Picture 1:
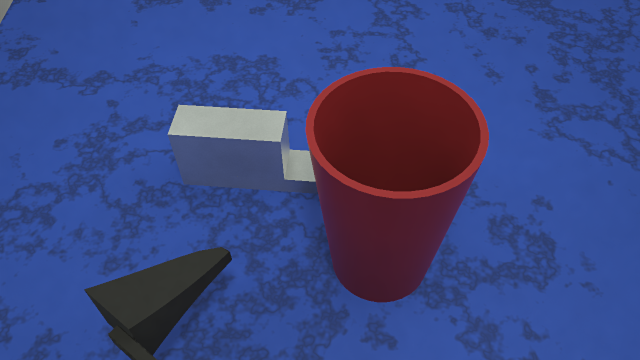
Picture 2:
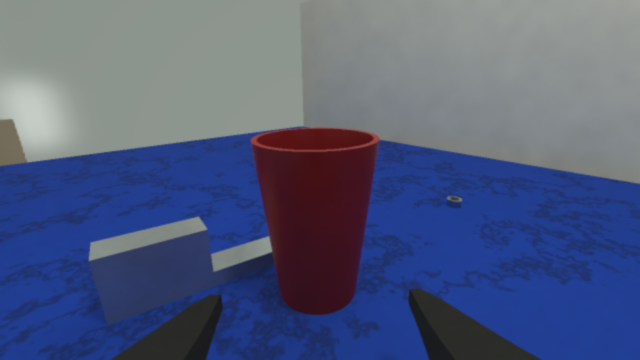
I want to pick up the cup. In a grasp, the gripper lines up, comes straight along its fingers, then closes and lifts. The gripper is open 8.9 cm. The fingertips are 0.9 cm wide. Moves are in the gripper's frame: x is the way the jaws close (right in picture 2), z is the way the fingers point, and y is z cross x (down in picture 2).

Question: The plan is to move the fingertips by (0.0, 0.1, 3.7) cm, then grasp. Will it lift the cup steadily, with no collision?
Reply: No.

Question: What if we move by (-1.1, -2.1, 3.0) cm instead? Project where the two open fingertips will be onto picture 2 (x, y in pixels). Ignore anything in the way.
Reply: (213, 232) and (376, 228)

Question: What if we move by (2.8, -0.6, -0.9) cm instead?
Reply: (278, 301) and (477, 295)

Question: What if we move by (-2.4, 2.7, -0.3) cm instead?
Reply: (178, 350) and (358, 344)

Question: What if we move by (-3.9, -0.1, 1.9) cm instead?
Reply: (156, 276) and (324, 271)

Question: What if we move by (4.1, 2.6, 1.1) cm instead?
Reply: (310, 323) and (473, 318)

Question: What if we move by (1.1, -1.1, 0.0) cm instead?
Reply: (242, 279) and (433, 274)

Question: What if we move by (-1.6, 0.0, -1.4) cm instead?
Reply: (175, 325) and (383, 318)
